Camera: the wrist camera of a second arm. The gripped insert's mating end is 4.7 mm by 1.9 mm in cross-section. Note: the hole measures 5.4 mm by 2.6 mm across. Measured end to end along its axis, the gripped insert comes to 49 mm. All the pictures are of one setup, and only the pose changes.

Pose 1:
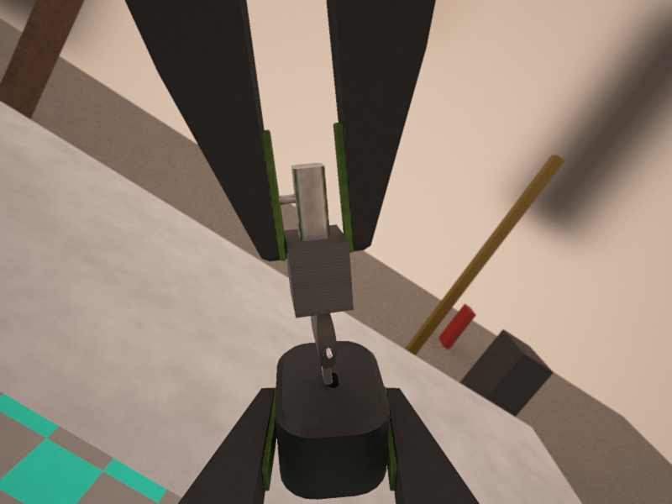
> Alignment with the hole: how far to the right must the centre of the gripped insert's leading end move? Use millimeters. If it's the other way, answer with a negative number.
+1.2
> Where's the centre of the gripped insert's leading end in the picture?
x=327, y=379
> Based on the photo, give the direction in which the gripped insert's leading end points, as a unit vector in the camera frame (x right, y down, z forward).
[0.07, 0.95, 0.31]
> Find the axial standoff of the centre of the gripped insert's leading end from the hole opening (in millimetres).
0.4 mm

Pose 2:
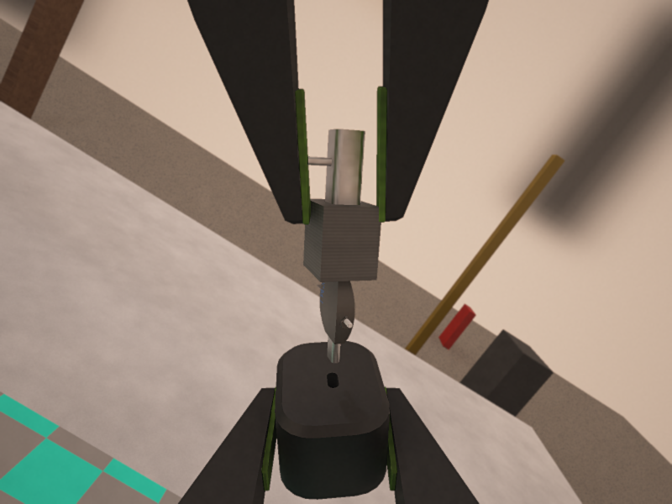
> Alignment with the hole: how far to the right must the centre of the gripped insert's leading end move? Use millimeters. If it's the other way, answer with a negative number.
-0.2
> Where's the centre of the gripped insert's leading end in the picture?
x=333, y=358
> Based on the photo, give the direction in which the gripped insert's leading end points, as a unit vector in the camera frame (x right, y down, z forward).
[-0.06, 0.98, 0.21]
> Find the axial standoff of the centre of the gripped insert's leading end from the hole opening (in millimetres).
7.3 mm

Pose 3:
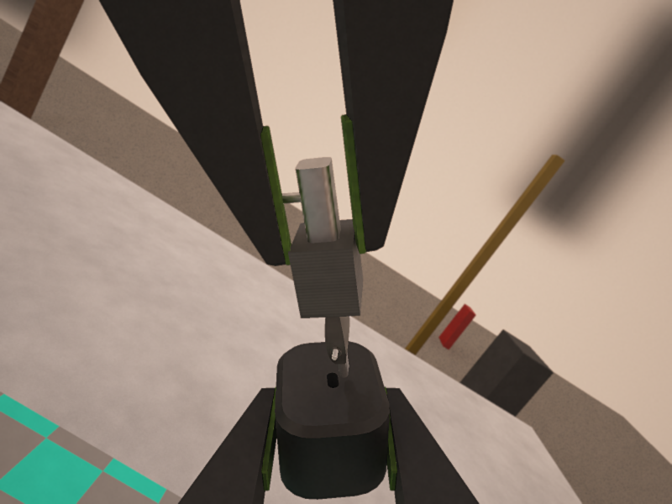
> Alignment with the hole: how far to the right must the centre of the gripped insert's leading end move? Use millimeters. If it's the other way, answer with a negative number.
-2.8
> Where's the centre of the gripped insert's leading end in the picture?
x=344, y=370
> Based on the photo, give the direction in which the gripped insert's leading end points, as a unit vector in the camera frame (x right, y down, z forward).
[0.12, 0.89, 0.44]
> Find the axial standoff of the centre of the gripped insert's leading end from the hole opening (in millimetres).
2.4 mm

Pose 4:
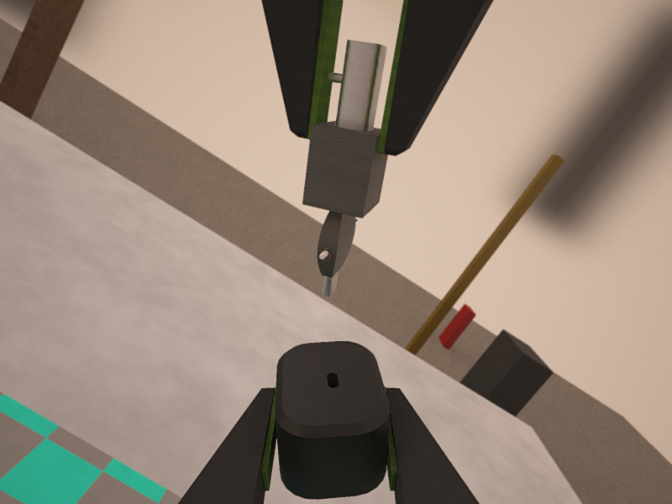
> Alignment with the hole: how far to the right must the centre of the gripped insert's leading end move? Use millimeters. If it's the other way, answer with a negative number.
+0.5
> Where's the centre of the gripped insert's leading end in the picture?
x=329, y=291
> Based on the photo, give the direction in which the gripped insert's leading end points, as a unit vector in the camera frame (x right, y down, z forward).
[-0.14, 0.92, 0.37]
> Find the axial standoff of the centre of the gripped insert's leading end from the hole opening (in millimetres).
22.3 mm

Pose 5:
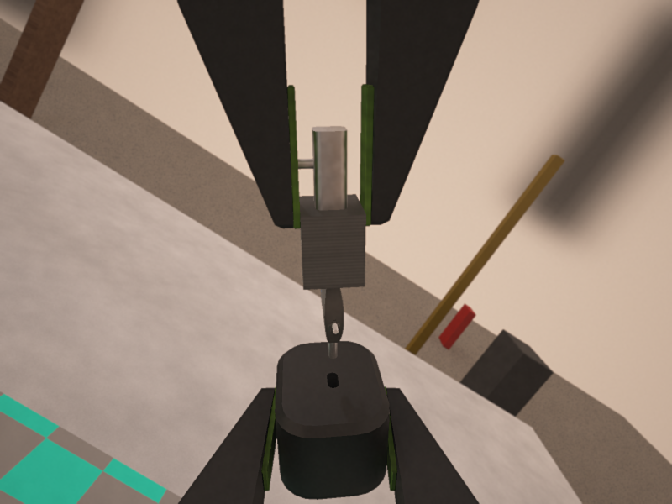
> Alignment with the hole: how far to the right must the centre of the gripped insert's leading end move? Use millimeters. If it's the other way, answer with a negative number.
0.0
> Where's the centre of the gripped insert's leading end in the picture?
x=332, y=352
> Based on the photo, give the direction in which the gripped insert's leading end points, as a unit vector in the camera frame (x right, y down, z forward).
[0.01, 0.92, 0.39]
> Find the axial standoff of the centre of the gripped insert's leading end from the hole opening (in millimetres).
7.7 mm
